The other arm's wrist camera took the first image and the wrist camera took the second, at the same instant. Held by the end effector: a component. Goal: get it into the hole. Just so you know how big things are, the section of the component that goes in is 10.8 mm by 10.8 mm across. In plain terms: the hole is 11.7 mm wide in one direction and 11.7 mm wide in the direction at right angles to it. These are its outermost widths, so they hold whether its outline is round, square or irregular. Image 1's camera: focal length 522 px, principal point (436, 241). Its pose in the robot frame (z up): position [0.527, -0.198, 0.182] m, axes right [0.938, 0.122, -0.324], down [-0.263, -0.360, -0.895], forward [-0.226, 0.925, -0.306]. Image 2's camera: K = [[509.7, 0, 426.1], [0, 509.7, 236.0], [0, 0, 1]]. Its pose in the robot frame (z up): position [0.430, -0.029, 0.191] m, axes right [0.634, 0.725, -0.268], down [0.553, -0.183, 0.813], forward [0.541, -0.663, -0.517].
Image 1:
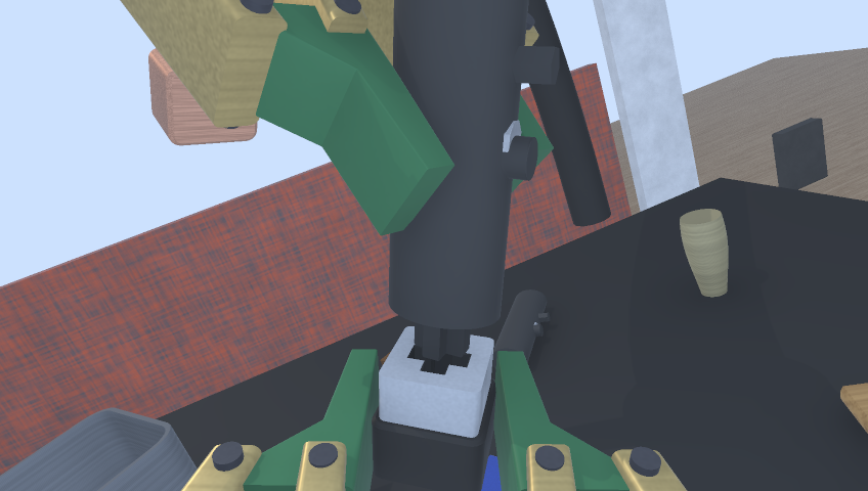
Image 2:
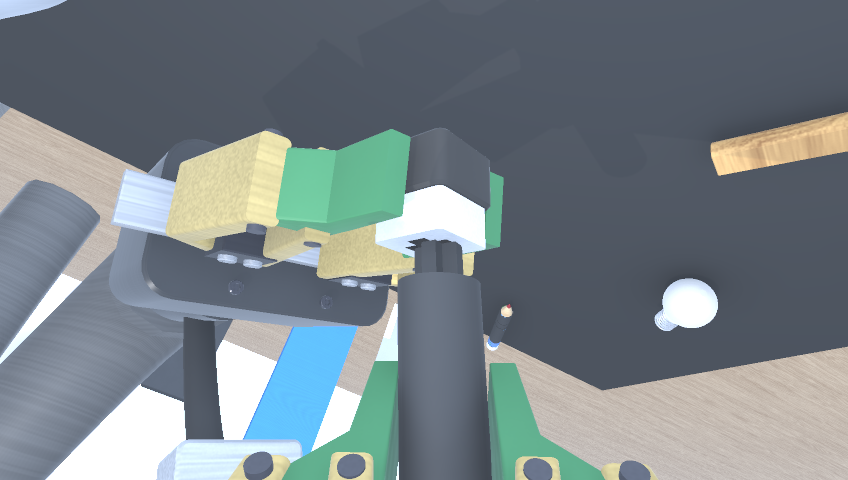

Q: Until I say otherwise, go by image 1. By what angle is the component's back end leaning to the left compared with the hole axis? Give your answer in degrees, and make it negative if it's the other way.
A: -1
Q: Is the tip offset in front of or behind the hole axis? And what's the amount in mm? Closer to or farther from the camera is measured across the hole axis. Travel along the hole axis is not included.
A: Behind, 2 mm
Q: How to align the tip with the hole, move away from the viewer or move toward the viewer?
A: Toward
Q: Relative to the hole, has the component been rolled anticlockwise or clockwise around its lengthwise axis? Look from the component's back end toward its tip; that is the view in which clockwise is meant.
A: Clockwise
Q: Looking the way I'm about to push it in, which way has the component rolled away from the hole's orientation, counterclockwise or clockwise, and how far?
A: Clockwise, 11°.
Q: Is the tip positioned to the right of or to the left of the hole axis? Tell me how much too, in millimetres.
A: 0 mm
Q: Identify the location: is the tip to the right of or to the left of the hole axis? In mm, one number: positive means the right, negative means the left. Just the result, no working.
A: 0
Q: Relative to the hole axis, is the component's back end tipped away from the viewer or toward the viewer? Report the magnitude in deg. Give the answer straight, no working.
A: Away, 3°
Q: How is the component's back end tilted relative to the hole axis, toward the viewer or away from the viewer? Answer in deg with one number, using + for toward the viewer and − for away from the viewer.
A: -3
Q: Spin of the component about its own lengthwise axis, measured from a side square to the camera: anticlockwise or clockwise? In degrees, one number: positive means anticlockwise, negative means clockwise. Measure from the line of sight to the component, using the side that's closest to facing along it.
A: -23
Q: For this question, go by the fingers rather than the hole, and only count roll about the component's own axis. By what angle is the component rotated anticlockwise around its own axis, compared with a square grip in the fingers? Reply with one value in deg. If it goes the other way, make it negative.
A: 24
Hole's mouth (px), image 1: (439, 355)
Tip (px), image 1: (441, 347)
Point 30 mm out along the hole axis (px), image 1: (445, 213)
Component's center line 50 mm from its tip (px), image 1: (455, 94)
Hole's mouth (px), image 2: (431, 246)
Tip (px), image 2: (438, 246)
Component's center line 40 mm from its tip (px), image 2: (444, 427)
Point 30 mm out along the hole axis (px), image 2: (429, 375)
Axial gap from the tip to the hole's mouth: 1 mm
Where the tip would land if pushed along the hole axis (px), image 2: (438, 244)
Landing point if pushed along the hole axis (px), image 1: (441, 350)
